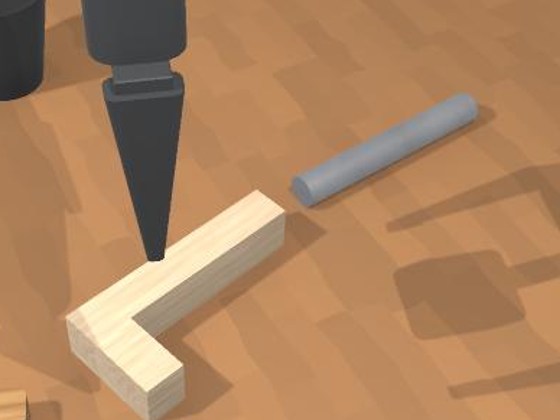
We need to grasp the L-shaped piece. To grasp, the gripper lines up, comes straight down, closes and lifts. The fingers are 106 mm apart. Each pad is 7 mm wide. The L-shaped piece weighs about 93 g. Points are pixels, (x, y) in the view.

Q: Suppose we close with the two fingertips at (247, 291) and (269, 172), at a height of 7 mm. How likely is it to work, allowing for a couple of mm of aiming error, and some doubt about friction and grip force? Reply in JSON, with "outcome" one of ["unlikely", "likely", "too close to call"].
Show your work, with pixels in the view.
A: Way in: clear.
The fingers overlap it by 24 mm from their tips.
They meet a corner or a slope.
That's too steep for friction to hold.
Answer: {"outcome": "unlikely"}
